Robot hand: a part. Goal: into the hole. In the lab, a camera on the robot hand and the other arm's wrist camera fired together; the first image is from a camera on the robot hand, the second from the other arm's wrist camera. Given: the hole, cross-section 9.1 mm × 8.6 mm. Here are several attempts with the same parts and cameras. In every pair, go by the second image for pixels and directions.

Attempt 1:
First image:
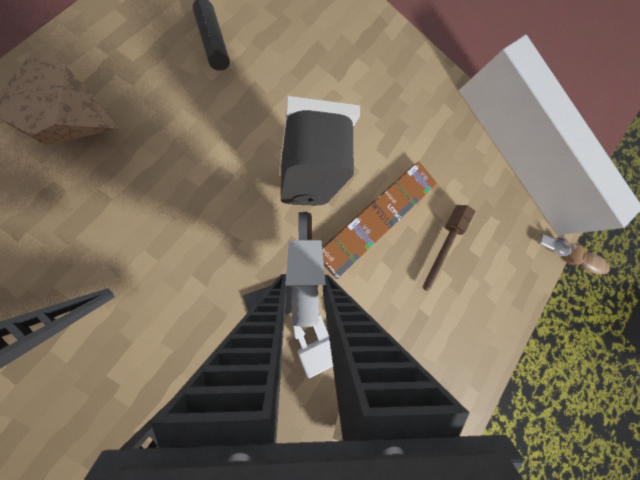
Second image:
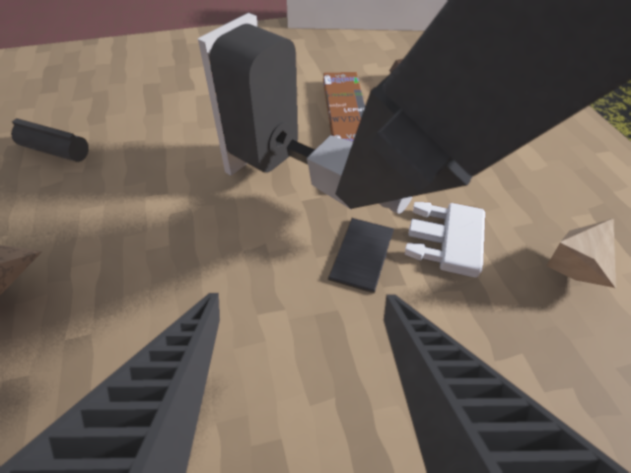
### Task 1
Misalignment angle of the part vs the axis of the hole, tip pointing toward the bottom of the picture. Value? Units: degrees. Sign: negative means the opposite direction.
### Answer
3
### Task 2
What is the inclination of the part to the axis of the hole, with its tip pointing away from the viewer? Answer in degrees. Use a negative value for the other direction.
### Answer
2

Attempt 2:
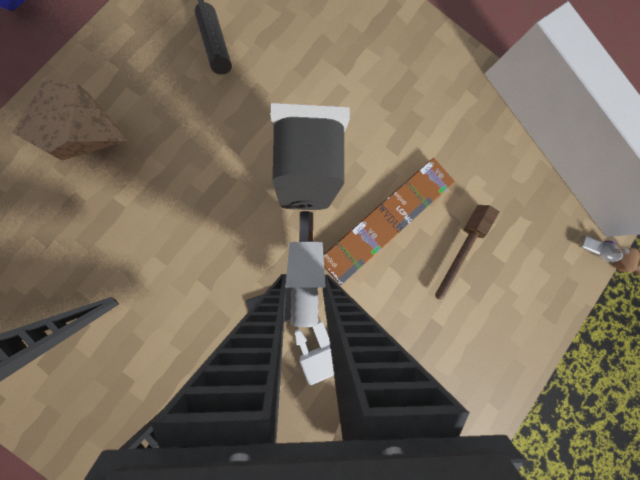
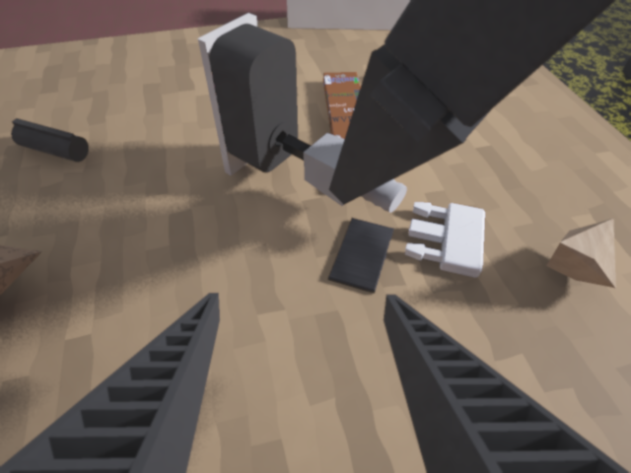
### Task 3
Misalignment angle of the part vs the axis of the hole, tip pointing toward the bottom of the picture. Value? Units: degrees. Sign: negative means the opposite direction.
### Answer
0
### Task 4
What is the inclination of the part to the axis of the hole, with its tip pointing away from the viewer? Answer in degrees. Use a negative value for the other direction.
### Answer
0

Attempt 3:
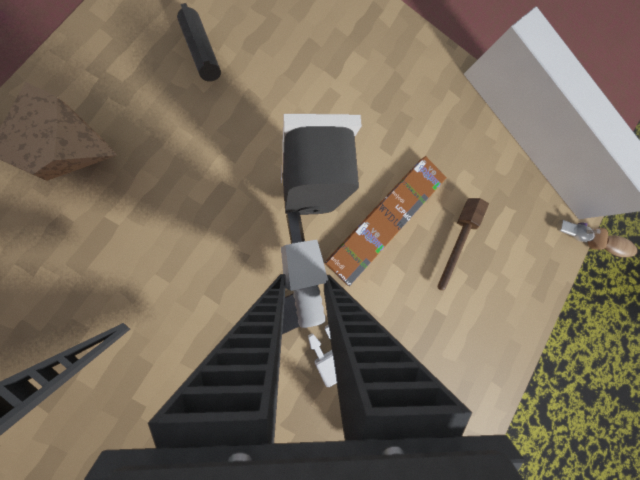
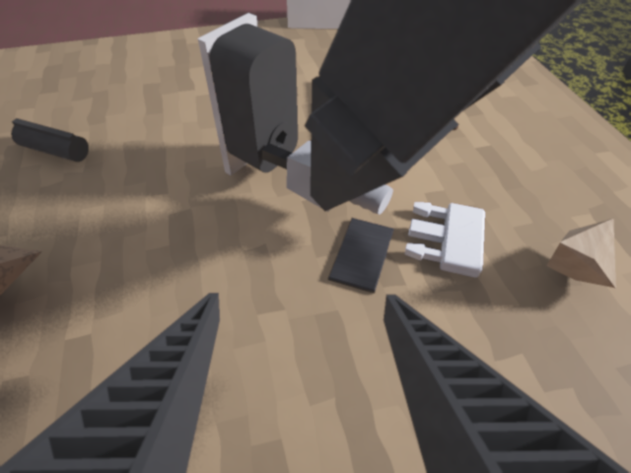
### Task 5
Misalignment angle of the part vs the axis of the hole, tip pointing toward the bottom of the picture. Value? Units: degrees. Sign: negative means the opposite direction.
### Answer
5
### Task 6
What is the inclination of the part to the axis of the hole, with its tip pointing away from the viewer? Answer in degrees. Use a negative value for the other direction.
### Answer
-4

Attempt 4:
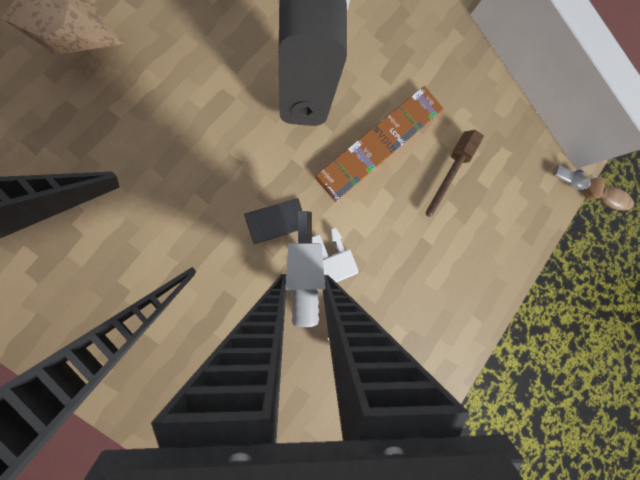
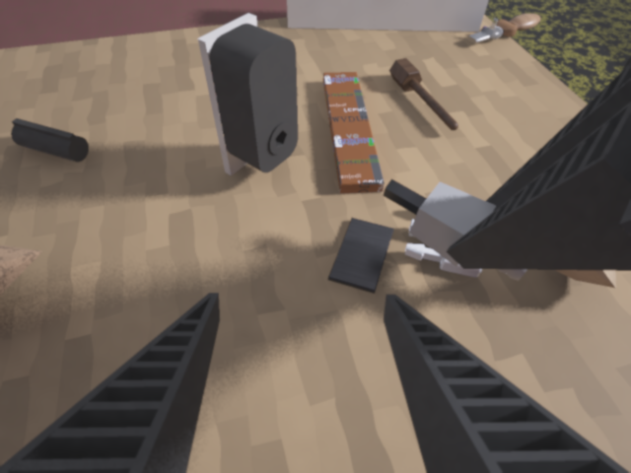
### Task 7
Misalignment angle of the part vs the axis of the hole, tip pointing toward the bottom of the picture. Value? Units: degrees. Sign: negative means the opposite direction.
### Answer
-3
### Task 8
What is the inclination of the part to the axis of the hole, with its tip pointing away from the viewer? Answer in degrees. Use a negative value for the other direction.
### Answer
-5

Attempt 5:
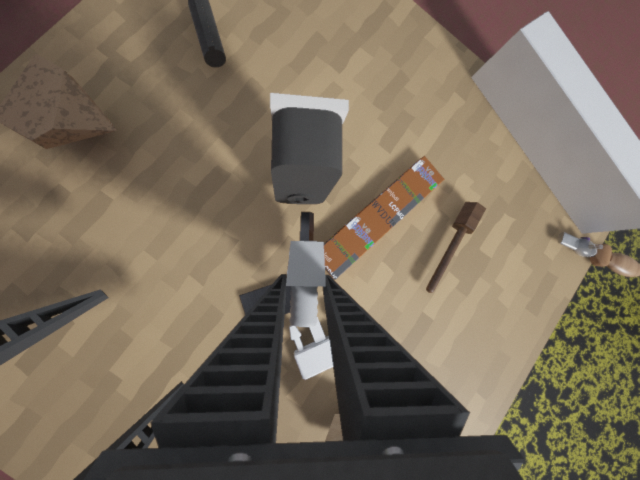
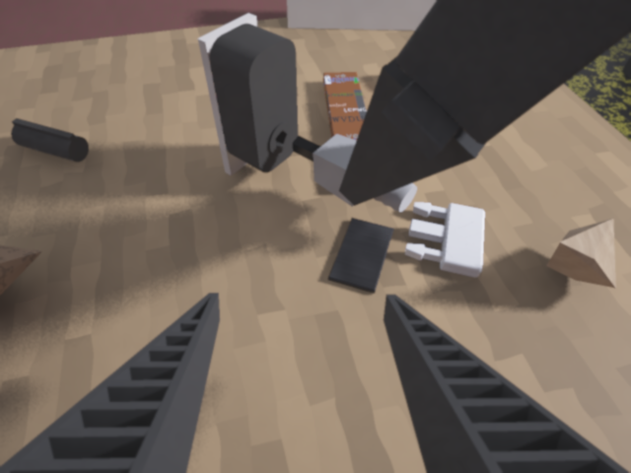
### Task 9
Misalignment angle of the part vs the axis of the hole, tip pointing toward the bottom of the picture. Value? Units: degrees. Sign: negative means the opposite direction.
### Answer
1
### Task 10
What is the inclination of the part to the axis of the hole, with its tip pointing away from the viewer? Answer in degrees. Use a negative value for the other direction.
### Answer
2

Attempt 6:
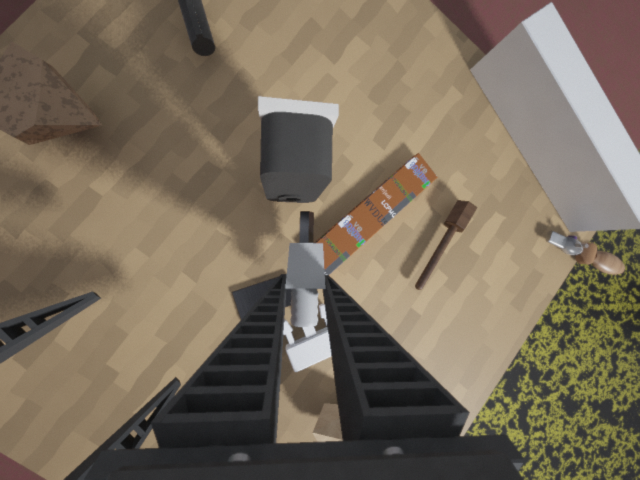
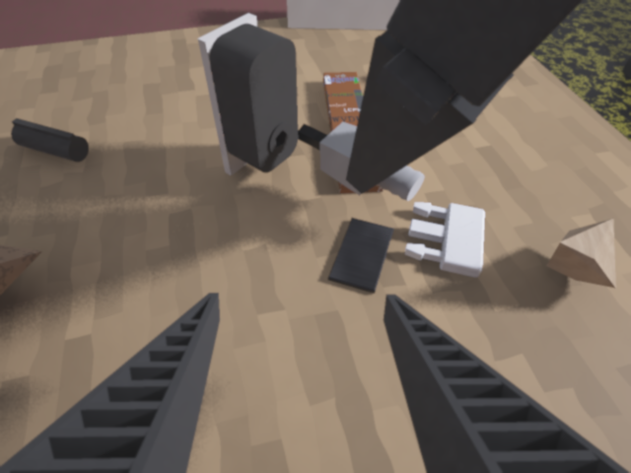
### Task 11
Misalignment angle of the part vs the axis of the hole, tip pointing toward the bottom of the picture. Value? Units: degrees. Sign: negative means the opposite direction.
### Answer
0
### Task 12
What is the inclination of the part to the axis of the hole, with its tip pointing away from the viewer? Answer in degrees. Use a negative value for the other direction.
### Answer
0
